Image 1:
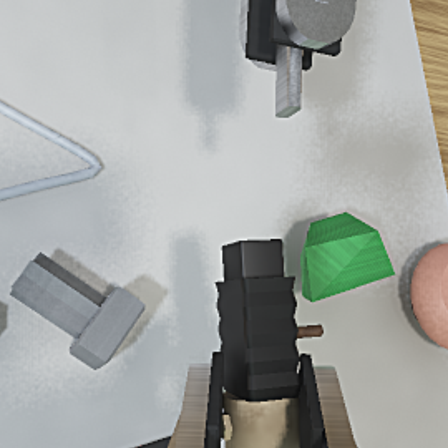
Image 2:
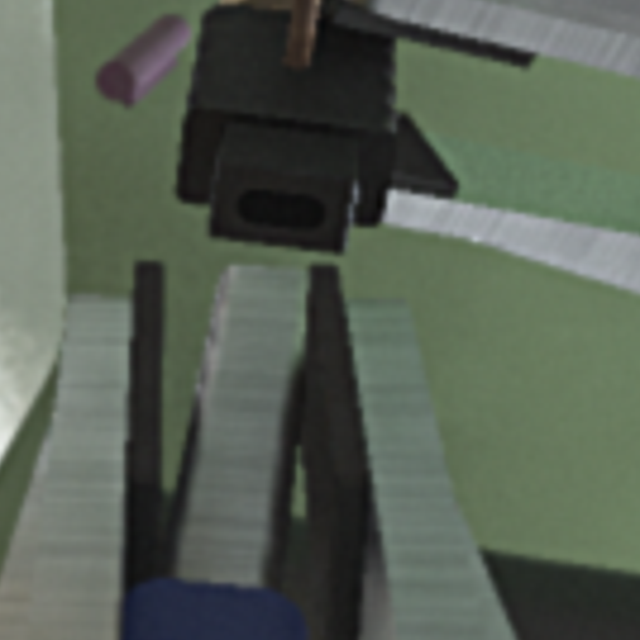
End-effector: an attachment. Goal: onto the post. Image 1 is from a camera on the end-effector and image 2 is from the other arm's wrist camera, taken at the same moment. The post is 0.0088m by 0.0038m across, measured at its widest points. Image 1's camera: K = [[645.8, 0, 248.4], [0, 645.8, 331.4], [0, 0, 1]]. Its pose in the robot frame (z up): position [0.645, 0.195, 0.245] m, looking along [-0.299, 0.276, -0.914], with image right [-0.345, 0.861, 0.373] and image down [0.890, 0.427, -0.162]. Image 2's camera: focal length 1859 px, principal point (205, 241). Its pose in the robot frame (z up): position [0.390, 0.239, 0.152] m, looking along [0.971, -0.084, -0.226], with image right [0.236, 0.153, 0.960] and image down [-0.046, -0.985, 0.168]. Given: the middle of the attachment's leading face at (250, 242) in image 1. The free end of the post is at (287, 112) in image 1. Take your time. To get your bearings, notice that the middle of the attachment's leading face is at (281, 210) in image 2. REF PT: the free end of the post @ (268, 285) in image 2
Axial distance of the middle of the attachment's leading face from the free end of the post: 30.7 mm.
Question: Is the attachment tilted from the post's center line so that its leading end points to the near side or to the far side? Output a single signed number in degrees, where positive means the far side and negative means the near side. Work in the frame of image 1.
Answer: -4
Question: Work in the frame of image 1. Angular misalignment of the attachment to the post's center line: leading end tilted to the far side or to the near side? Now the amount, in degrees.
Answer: 4 deg to the near side
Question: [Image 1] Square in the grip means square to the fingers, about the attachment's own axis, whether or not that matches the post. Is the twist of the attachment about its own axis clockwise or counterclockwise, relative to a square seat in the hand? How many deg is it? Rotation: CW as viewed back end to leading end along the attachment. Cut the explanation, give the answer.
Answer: 17 deg clockwise
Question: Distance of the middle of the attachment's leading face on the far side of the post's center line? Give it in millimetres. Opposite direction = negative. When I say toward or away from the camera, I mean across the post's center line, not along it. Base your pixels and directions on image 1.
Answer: -3
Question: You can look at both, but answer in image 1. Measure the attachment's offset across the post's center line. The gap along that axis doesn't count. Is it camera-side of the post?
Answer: Yes.
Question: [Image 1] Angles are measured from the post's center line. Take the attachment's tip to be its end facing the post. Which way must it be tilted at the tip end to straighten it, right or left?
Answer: right
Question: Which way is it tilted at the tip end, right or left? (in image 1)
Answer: left
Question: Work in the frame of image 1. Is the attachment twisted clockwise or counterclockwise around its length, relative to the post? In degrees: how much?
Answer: 5 deg counterclockwise
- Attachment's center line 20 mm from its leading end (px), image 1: (256, 329)
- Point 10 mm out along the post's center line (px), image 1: (286, 155)
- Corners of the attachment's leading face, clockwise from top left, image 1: (220, 245), (239, 240), (283, 238), (260, 244)
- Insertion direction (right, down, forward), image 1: [0.02, -1.00, 0.00]
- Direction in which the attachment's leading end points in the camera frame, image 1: [-0.06, -1.00, -0.07]
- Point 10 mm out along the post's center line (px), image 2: (277, 233)
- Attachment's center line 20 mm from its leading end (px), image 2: (289, 115)
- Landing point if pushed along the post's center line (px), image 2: (256, 362)
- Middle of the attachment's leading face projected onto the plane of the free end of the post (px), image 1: (253, 107)
